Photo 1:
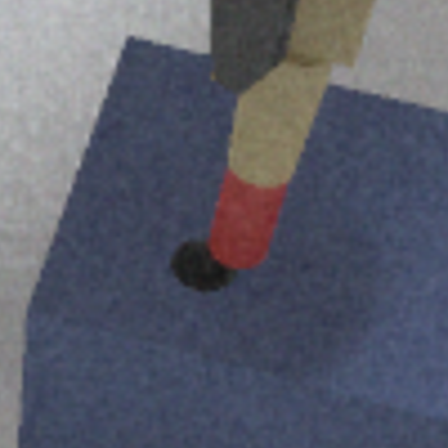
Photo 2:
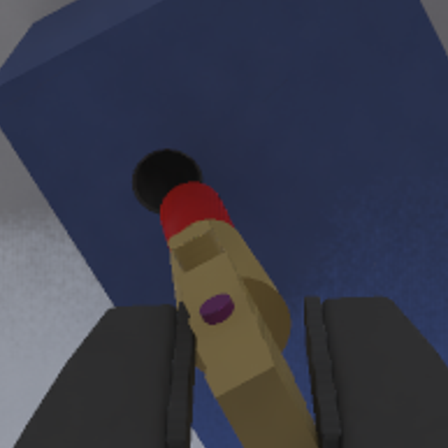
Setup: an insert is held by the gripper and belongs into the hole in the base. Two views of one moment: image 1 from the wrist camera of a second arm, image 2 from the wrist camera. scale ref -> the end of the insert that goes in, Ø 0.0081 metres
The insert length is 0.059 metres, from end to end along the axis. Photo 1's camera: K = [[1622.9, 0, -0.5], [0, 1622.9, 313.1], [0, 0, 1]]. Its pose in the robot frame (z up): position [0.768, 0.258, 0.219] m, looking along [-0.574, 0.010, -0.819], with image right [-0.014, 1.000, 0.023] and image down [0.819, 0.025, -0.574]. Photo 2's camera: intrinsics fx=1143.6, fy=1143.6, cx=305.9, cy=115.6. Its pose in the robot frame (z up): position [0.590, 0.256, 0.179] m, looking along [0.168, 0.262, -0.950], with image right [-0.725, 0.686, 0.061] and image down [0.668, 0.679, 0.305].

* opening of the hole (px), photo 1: [203, 265]
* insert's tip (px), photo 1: [237, 248]
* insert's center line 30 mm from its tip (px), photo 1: [285, 74]
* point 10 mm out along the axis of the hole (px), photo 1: [213, 220]
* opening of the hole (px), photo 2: [167, 182]
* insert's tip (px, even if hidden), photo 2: [191, 211]
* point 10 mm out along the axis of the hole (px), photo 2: [163, 212]
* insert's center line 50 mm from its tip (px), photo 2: [264, 400]
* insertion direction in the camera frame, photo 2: [-0.06, -0.31, 0.95]
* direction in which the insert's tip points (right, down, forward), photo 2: [-0.22, -0.25, 0.94]
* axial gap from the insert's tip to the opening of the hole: 3.4 mm
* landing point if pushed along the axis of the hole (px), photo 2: [192, 201]
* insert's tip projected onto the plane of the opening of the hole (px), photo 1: [233, 263]

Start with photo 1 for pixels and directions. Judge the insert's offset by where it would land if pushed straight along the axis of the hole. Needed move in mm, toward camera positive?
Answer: 1.3 mm

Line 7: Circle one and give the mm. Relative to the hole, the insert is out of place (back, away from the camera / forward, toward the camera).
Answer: Back, away from the camera, 1.3 mm

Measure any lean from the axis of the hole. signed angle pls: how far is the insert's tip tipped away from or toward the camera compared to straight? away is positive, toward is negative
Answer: -10°

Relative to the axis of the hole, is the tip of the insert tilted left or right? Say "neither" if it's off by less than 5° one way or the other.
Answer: neither

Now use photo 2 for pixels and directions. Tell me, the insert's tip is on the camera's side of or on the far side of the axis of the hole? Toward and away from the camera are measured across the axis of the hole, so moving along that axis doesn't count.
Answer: far side

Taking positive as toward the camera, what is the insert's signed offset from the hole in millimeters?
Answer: -2.3 mm
